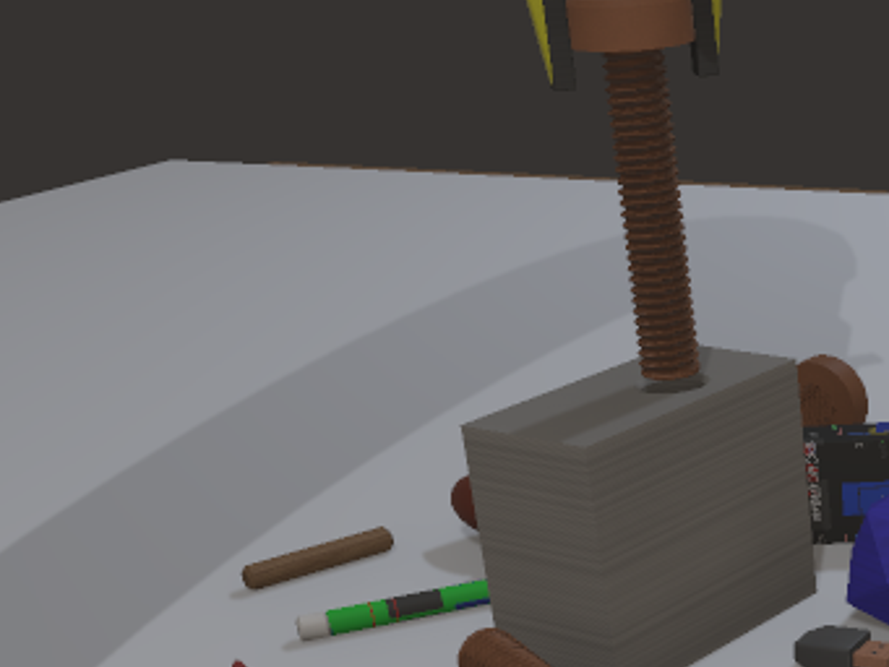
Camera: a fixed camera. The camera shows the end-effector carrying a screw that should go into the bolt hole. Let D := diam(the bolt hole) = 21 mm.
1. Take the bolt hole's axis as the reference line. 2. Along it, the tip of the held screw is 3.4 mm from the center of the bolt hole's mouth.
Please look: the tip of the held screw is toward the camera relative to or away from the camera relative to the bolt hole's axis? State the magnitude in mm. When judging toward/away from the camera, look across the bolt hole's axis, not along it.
Unclear from this view: somewhere between 9.0 mm toward and 5.0 mm away. A closer look or another angle would help.
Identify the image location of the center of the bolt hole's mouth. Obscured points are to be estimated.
[672, 382]
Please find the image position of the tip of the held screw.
[670, 372]
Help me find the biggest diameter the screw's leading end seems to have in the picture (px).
56 px
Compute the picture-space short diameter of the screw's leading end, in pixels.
15 px
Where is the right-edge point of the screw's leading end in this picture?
[698, 369]
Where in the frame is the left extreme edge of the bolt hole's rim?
[639, 385]
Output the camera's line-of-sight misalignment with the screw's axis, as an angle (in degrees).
75°
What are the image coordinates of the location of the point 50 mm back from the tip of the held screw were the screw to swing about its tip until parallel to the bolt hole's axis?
[652, 217]
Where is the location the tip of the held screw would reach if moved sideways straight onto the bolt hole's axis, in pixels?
[670, 372]
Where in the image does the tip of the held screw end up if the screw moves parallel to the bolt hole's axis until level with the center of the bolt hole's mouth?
[672, 382]
